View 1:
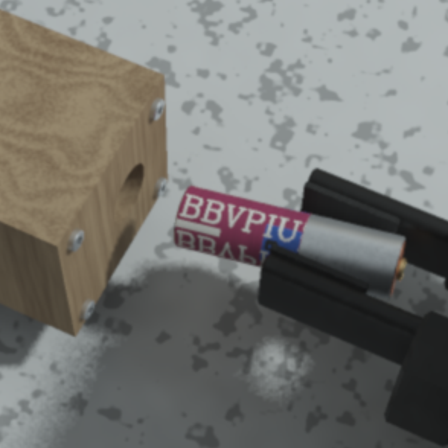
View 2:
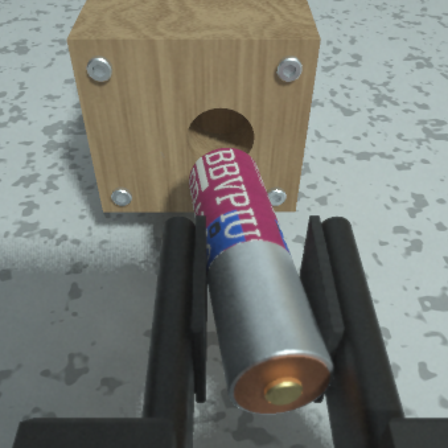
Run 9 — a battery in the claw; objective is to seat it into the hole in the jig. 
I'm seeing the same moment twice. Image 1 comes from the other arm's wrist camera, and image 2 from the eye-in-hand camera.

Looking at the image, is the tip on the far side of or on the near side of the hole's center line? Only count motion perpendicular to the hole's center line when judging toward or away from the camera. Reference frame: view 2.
Far side
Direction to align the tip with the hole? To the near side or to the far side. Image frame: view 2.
Near side
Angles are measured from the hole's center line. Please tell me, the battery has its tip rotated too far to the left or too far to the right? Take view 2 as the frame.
Too far to the left.
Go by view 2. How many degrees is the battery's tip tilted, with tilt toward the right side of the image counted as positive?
-8.3°
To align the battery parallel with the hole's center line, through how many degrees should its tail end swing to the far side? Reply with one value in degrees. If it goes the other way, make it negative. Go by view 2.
+3.3
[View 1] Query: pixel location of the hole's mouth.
(129, 193)
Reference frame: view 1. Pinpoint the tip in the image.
(182, 215)
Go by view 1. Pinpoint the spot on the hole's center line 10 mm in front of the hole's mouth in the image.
(168, 210)
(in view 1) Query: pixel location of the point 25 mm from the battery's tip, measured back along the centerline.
(288, 241)
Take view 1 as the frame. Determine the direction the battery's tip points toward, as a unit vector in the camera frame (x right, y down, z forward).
[-0.95, -0.25, 0.18]
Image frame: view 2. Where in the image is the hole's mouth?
(220, 138)
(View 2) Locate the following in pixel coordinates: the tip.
(223, 178)
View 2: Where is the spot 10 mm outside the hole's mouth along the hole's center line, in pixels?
(220, 165)
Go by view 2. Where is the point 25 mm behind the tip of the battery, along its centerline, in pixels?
(246, 259)
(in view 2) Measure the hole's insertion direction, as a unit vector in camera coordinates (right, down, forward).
[0.00, -0.72, 0.70]
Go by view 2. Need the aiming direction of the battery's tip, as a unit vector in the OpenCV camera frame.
[-0.14, -0.67, 0.73]
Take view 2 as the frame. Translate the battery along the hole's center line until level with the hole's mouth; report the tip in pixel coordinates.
(223, 141)
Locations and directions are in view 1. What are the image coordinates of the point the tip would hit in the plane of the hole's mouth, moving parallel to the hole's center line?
(130, 193)
